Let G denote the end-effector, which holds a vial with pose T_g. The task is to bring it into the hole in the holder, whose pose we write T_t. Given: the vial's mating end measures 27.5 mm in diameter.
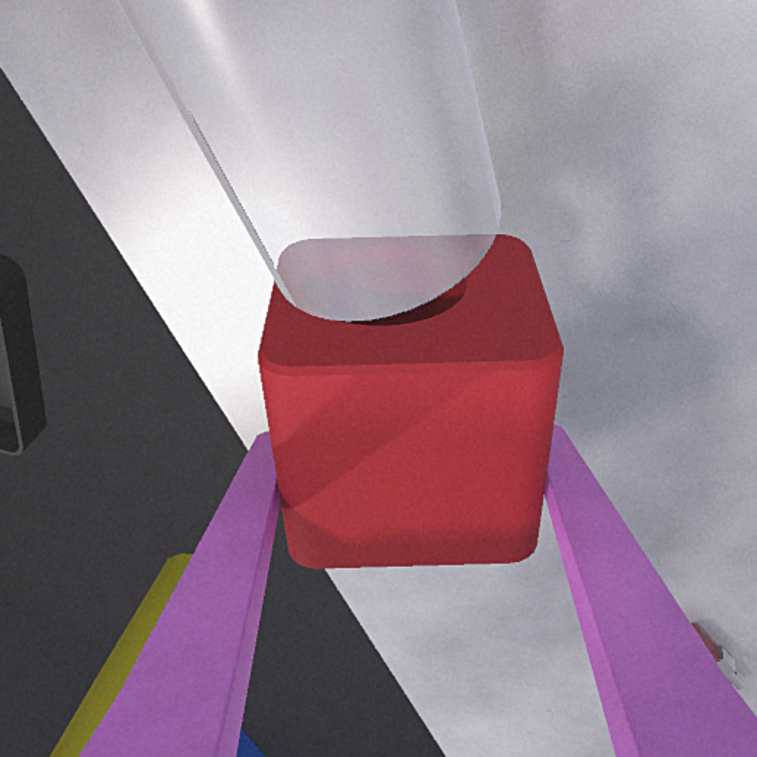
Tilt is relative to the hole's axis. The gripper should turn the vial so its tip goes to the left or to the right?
So the tip goes to the left.
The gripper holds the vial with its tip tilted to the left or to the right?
The tip is tilted to the right.
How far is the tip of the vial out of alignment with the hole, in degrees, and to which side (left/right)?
16 degrees, right
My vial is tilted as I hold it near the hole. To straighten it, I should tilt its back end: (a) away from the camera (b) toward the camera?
a
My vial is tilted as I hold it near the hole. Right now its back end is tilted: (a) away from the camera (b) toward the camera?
b
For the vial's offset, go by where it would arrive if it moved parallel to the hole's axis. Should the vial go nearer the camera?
No
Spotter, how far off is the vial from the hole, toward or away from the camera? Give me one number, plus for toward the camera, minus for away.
+32.8 mm
